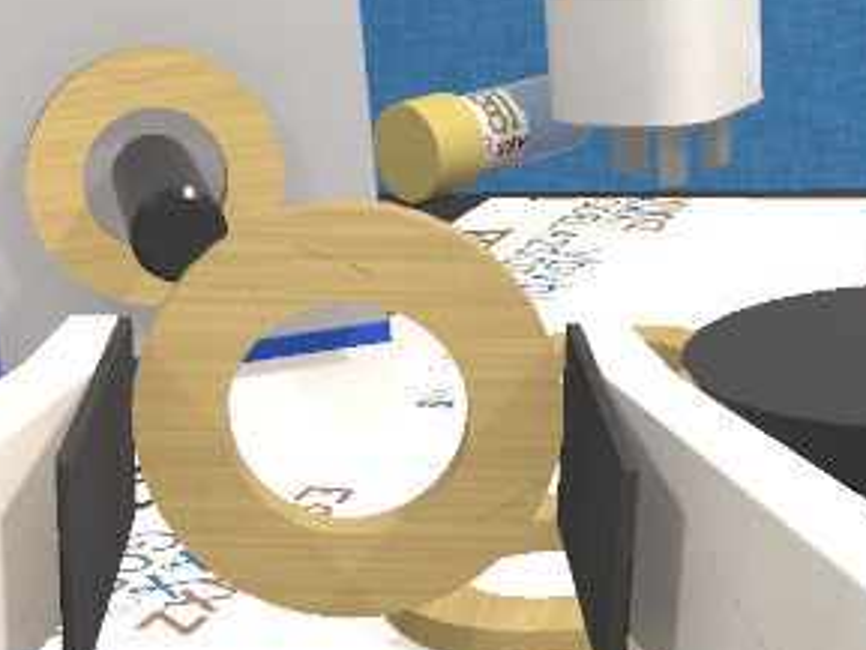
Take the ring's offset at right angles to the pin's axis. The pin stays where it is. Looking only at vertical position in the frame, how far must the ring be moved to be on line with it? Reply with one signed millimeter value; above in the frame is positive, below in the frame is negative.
-1.0 mm
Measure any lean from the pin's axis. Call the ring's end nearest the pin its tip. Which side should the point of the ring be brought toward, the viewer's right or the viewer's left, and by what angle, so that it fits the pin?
The viewer's left, 10°
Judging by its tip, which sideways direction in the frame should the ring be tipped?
Left
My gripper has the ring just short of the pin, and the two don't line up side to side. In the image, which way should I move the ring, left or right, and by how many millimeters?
Left, 9.2 mm
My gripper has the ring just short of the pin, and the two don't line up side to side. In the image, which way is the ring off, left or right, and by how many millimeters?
Right, 9.2 mm
